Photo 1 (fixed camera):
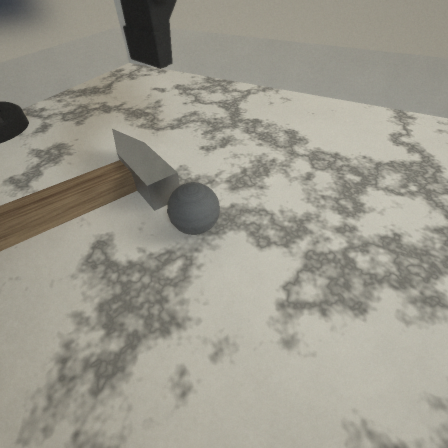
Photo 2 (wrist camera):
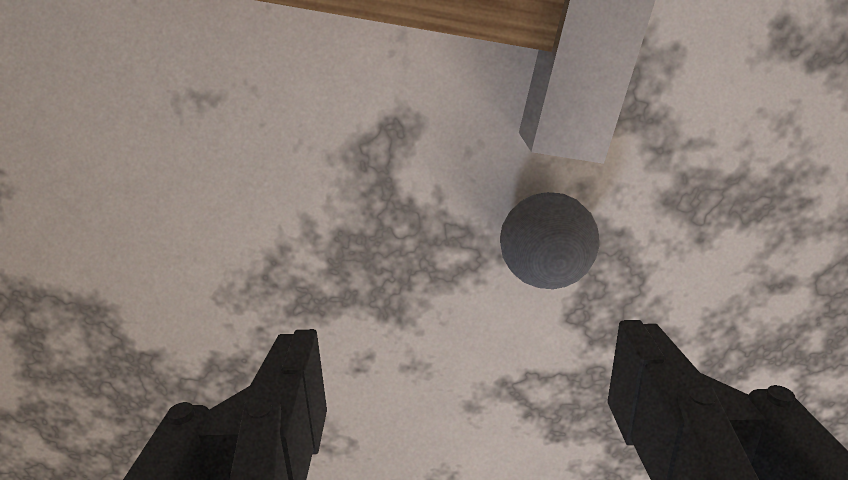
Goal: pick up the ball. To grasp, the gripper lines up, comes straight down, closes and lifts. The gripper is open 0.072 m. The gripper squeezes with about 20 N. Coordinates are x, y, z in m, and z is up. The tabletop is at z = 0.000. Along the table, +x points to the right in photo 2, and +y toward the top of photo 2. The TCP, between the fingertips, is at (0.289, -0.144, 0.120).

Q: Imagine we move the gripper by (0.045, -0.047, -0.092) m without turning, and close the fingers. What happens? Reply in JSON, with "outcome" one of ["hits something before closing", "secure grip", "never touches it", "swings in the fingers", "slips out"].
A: {"outcome": "never touches it"}

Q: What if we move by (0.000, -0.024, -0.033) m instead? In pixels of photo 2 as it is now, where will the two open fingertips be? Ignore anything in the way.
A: (344, 364) and (568, 357)

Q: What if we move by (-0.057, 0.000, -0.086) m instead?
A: (208, 228) and (394, 223)

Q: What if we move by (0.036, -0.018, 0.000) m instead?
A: (465, 425) and (739, 417)

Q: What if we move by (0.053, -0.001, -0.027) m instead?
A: (515, 313) and (759, 306)

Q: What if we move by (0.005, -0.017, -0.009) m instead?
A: (351, 400) and (612, 393)

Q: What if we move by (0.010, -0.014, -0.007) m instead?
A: (366, 396) and (631, 388)

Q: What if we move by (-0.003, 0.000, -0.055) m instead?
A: (338, 266) and (551, 260)
